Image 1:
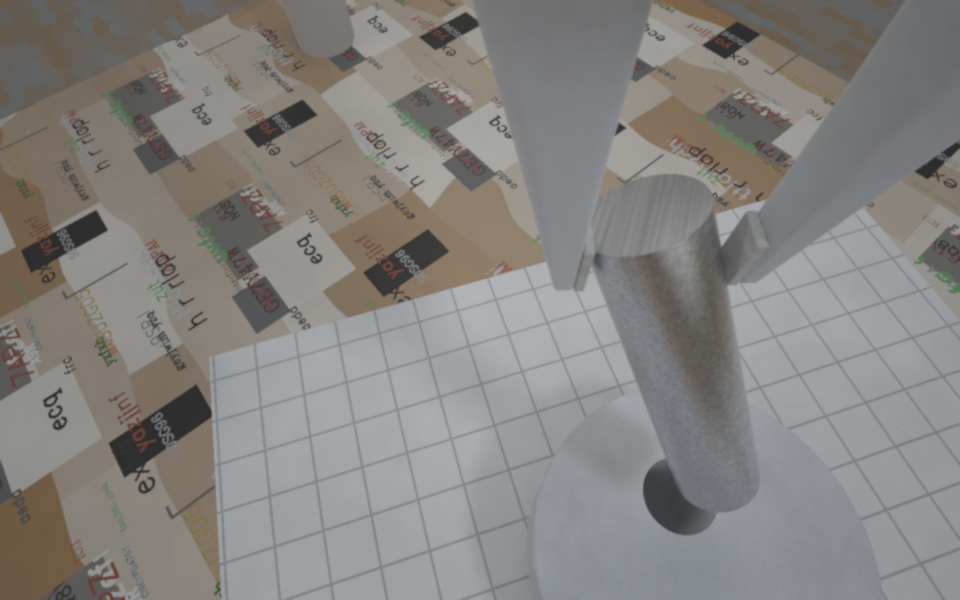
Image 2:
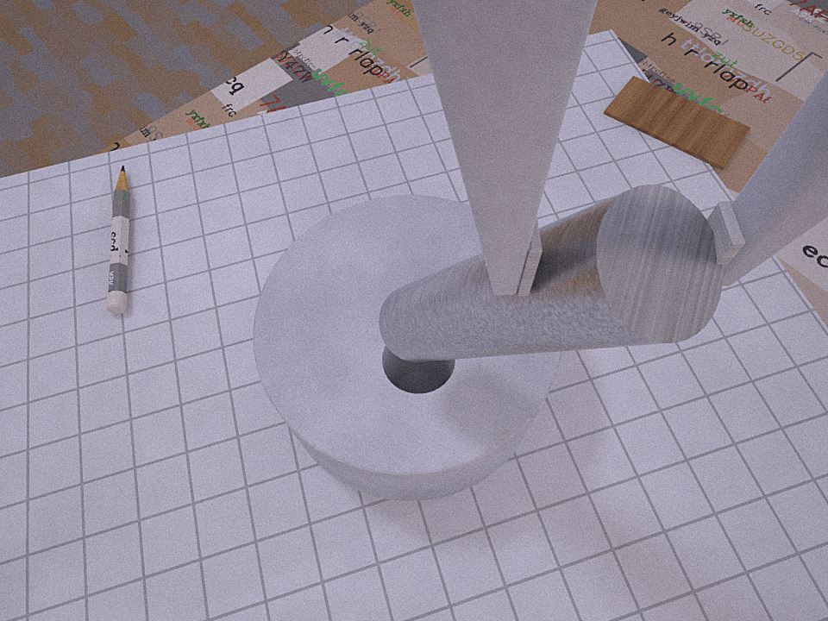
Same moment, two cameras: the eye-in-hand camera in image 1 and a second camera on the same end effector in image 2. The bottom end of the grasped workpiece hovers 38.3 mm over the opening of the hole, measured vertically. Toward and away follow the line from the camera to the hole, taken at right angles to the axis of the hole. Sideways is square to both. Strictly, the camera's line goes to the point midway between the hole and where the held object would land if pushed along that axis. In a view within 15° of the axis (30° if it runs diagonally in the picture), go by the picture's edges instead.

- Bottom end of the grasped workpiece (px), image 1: (715,473)
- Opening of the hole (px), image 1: (680,495)
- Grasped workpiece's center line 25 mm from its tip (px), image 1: (704,434)
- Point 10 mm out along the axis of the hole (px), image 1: (688,491)
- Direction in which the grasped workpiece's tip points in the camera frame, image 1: [0.41, 0.69, 0.59]
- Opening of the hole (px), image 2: (418,358)
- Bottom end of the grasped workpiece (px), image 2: (416,322)
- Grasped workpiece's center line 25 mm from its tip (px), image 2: (446,315)
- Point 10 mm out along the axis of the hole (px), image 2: (418,348)
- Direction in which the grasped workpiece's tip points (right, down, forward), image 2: [-0.36, 0.12, 0.93]
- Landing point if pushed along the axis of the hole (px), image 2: (418,364)
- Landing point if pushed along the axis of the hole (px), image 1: (679,488)
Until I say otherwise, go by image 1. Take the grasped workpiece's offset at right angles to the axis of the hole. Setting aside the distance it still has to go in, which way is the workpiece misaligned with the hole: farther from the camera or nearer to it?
Farther
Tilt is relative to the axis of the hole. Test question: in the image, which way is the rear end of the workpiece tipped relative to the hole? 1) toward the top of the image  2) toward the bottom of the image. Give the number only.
1
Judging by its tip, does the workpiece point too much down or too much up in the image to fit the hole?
down
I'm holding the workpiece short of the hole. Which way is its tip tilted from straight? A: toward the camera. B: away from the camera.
B
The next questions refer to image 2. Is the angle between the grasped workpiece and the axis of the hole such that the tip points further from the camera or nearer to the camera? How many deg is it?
22° further
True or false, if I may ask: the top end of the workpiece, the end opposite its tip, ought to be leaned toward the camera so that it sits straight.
False
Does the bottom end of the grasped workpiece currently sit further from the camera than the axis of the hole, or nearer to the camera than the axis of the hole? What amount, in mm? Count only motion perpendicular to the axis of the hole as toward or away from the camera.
3 mm nearer
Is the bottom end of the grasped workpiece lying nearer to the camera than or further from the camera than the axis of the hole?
Nearer
